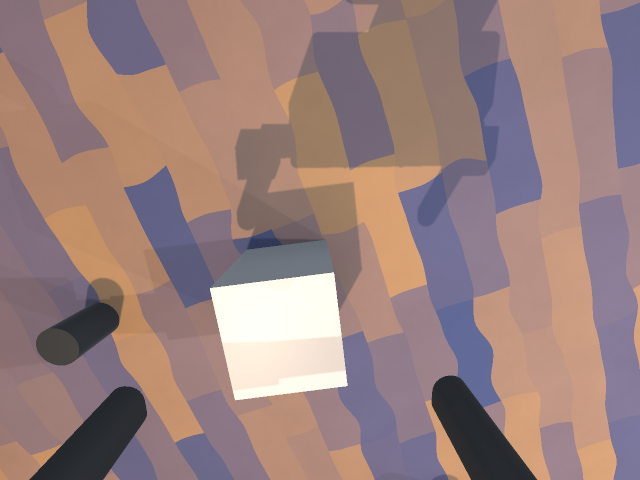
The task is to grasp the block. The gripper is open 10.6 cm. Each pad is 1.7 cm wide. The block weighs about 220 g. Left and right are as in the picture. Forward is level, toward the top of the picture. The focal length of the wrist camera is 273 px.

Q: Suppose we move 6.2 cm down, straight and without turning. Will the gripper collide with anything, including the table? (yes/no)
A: no
